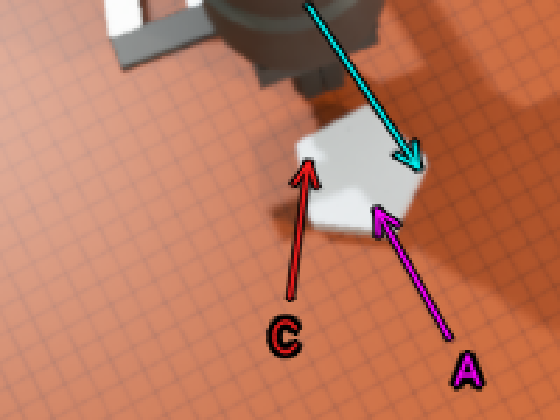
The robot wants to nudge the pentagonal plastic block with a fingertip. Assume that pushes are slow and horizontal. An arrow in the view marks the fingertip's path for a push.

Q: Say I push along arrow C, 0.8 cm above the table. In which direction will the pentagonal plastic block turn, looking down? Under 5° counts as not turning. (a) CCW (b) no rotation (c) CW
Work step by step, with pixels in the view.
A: The push goes from (290, 298) to (308, 163).
In the view, it goes mostly up.
The center of mass is at (359, 176).
The push's line passes left of the center of mass.
Pushing up, left of the center of mass, turns it clockwise.
Answer: c
